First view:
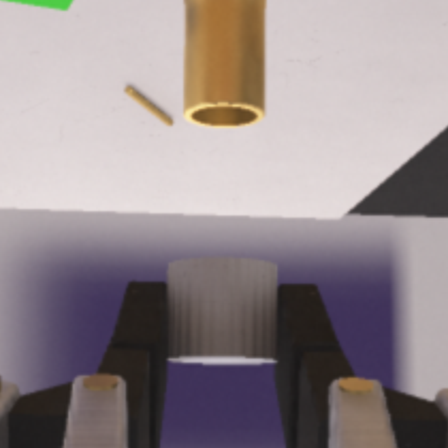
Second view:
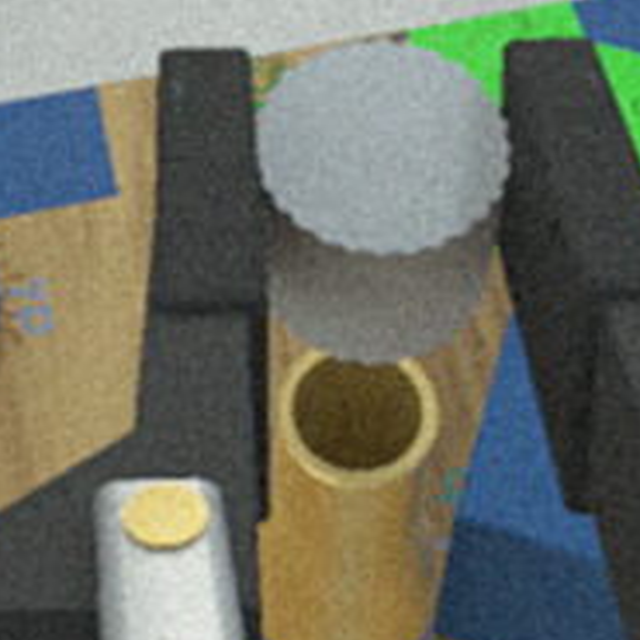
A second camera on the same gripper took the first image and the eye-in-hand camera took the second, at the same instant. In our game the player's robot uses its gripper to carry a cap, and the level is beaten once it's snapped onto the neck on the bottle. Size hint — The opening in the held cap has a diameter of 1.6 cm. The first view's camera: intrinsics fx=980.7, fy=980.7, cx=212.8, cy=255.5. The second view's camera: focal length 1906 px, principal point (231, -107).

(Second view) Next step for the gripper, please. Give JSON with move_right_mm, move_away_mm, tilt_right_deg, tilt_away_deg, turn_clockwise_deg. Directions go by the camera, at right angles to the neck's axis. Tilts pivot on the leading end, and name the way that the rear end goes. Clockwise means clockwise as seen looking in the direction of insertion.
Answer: {"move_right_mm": 0.0, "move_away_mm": 0.1, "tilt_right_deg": 0, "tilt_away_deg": 0, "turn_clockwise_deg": 0}
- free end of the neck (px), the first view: (224, 116)
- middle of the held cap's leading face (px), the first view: (222, 265)
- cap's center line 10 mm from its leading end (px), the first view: (222, 320)
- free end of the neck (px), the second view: (356, 409)
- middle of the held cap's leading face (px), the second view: (370, 257)
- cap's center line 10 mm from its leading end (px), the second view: (376, 193)
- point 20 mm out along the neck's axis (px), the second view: (366, 305)
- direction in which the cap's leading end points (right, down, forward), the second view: [0.01, 0.66, 0.75]
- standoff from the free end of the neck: 2.85 cm
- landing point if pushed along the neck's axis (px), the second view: (357, 411)
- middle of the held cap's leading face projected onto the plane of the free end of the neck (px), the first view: (224, 116)
